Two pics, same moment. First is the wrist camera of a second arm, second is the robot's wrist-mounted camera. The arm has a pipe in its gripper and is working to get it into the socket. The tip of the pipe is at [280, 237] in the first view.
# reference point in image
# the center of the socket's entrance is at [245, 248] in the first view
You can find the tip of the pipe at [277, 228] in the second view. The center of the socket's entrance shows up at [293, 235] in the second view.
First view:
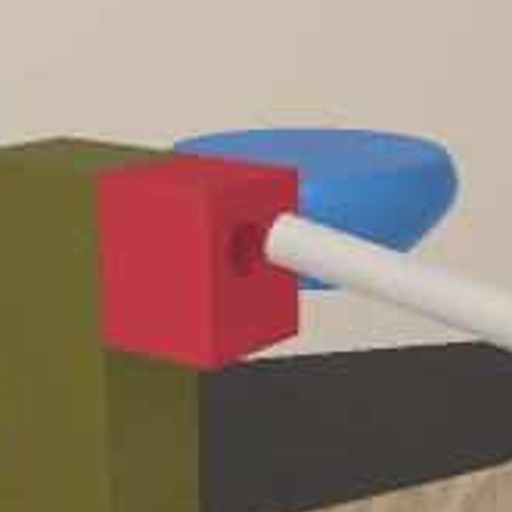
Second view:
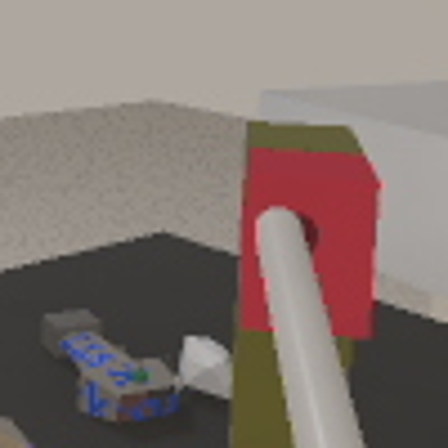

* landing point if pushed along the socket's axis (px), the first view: [232, 229]
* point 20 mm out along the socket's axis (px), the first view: [338, 264]

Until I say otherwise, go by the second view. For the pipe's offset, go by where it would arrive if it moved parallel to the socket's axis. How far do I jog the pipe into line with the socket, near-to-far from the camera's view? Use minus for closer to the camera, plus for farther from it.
+4.7 mm

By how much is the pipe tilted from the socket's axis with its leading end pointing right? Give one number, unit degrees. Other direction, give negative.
-3

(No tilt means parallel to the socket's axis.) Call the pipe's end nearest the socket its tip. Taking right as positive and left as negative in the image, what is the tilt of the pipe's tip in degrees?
-3°
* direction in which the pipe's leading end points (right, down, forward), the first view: [-0.86, -0.32, 0.39]

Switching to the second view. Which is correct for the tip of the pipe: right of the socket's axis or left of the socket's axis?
left
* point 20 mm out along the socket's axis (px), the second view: [298, 266]

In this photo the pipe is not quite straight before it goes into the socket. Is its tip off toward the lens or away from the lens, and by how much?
Toward the lens, 12°

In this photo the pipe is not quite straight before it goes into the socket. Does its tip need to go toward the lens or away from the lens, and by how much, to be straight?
Away from the lens, 12°
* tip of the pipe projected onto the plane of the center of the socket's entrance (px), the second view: [276, 214]
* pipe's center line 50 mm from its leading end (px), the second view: [315, 390]
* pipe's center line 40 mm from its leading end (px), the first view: [490, 313]
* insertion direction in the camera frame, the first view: [-0.84, -0.16, 0.53]
